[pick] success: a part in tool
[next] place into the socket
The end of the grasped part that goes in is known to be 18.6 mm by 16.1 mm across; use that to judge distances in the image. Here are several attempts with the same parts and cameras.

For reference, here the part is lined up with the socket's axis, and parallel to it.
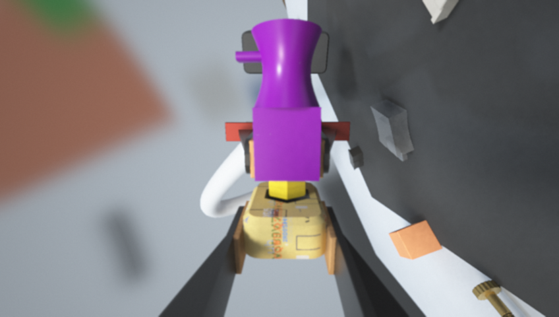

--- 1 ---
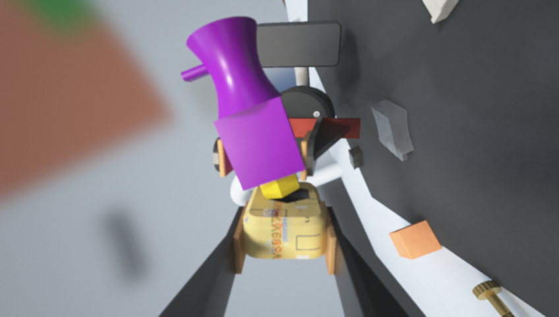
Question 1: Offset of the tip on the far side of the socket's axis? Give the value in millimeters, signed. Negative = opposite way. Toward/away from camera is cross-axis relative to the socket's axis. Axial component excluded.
-2.7
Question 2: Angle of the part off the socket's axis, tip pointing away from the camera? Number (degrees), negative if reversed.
1.3
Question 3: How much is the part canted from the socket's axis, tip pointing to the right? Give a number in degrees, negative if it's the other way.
19.6
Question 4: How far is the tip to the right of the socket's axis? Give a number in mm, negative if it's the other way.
-2.0
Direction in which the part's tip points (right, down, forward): [0.34, 0.91, 0.24]

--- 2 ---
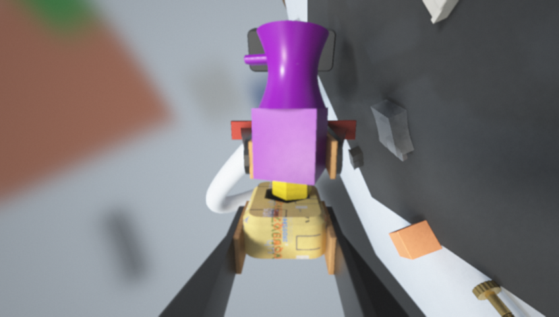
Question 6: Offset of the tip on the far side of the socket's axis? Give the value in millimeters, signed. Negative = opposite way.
0.0
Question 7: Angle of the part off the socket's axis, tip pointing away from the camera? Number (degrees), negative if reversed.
0.0
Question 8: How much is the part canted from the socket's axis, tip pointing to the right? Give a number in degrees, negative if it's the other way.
-0.4
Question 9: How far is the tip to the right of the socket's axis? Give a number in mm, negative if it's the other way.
2.3
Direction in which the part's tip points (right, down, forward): [0.00, 0.97, 0.23]

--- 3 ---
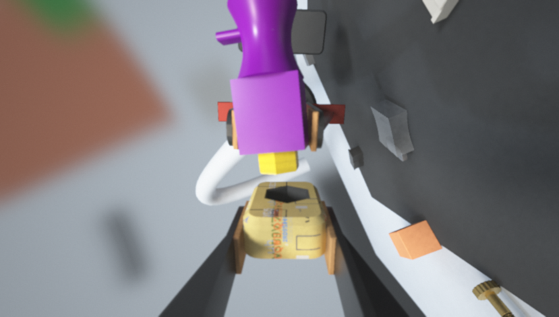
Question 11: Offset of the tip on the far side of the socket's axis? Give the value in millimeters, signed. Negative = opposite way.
-2.3
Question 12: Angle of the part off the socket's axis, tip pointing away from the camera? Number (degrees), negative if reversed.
-5.5
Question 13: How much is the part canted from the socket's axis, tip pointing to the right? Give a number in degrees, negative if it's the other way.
5.3
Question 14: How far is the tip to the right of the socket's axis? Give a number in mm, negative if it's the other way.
-3.1
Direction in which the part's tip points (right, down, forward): [0.10, 0.99, 0.14]

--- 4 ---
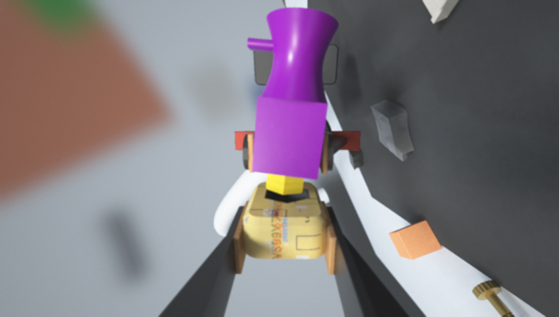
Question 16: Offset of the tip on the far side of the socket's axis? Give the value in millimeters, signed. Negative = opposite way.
-1.9
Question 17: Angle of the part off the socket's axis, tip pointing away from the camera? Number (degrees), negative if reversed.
0.4
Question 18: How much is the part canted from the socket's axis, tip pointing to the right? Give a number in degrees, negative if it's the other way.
-6.1
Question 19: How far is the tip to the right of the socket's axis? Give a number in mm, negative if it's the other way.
-1.1
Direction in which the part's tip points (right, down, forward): [-0.10, 0.97, 0.24]

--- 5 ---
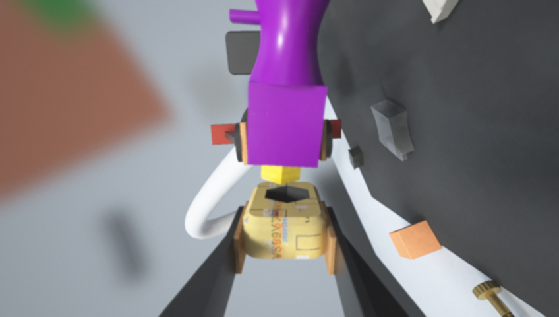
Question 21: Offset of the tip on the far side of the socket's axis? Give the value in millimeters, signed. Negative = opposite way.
-5.9
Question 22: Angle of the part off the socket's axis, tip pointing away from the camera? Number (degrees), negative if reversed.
8.0
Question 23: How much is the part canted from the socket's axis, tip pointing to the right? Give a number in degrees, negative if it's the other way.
-4.0
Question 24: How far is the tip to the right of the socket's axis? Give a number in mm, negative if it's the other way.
-3.0
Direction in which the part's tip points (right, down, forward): [-0.06, 0.93, 0.37]
